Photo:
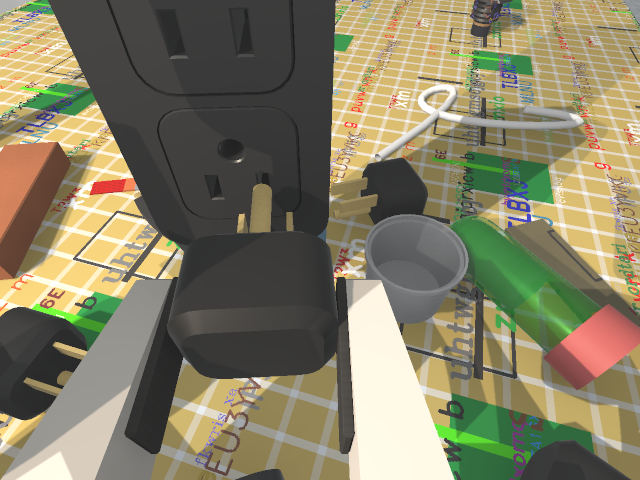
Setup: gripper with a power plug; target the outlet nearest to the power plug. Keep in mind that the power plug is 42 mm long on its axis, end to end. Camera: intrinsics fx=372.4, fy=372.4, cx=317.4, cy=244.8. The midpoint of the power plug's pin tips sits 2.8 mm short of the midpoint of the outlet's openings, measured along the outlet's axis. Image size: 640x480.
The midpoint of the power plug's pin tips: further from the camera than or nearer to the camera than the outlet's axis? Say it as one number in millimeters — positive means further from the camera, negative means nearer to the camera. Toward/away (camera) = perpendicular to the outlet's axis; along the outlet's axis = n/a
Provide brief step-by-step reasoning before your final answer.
Tip at x=264, y=206, outlet at x=236, y=170
Gap along the axis ≈ 2.8 mm
Pushed straight in, it lands at x=265, y=199
Its miss has a component of 24.9 px further from the camera
Scale that way ≈ 2.95 px/mm
Offset = 24.9 / 2.95 = 8.4 mm
So: 8.4
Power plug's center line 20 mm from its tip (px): x=261, y=267
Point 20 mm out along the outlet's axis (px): x=228, y=230
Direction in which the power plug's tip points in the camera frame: [-0.06, -0.76, 0.64]
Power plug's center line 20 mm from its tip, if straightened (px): x=261, y=267
